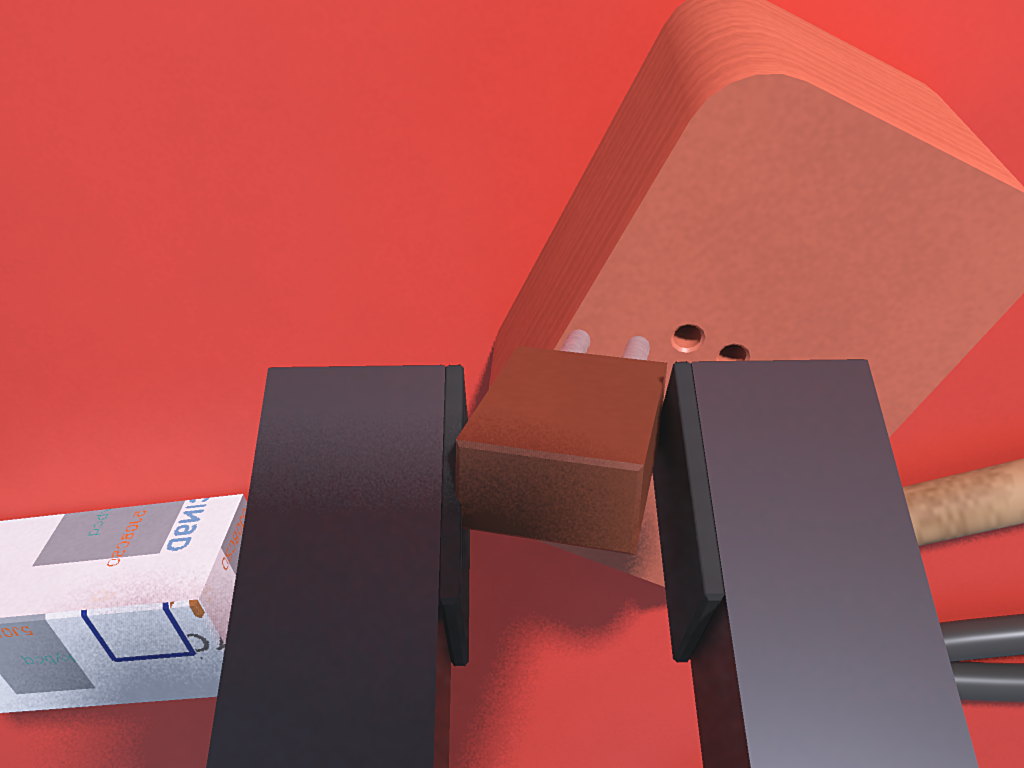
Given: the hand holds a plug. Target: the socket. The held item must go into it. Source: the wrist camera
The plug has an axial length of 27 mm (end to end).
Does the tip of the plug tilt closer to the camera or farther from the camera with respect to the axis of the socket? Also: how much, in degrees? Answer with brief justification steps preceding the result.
Tip at (608, 343)
20 mm back along its center line: (566, 446)
If it were straight, that would be at (616, 506)
The difference has a component of 57.7 px closer to the camera
At about 11.27 px/mm, that's 57.7 / 11.27 = 5.1 mm
Its rear end leans asin(5.1 / 20) = 15° that way, so its tip points farther from the camera
Answer: Farther, 15 degrees

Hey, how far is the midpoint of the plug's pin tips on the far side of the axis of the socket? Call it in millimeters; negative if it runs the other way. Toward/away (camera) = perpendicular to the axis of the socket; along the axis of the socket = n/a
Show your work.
Tip at (608, 343), socket at (710, 348)
Gap along the axis ≈ 9.8 mm
Pushed straight in, it lands at (605, 286)
Its miss has a component of 76.5 px closer to the camera
Scale that way ≈ 8.83 px/mm
Offset = 76.5 / 8.83 = 8.7 mm
Answer: -8.7

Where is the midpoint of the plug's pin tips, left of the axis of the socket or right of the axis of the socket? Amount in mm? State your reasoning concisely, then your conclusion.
Tip at (608, 343), socket at (710, 348)
Gap along the axis ≈ 9.8 mm
Pushed straight in, it lands at (605, 286)
Its miss has a component of 95.7 px left
Scale that way ≈ 10.59 px/mm
Offset = 95.7 / 10.59 = 9.0 mm
Answer: Left, 9.0 mm

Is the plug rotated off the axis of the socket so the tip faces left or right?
Right

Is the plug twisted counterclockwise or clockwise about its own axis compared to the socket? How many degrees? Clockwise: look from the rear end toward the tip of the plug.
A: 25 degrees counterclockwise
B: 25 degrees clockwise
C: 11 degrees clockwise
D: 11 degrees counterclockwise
A

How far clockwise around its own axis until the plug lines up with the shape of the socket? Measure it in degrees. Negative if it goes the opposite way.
+25

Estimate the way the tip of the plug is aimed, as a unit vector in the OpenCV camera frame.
[0.23, -0.38, 0.90]

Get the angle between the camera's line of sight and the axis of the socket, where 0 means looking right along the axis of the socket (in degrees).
35 degrees

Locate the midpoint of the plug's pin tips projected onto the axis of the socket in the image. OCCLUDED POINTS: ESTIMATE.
(723, 409)
